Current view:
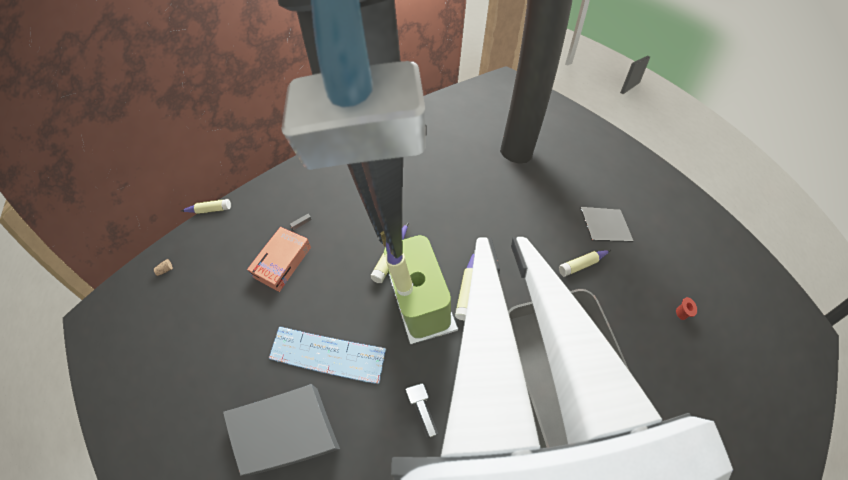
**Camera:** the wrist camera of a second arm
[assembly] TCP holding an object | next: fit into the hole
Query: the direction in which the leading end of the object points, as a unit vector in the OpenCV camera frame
[0.09, 0.53, 0.84]
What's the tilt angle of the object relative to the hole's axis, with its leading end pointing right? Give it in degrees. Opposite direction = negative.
+1
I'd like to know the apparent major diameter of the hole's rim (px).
17
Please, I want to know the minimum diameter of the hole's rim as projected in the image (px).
15
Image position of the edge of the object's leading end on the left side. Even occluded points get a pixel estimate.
(398, 290)
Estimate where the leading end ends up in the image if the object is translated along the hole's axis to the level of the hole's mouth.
(405, 288)
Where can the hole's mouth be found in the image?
(417, 279)
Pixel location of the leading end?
(405, 288)
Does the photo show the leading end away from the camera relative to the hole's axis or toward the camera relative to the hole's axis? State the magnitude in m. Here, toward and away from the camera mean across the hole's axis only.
0.007 m toward
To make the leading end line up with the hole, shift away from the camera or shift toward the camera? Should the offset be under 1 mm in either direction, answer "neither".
Away
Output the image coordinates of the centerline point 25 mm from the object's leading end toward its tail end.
(401, 277)
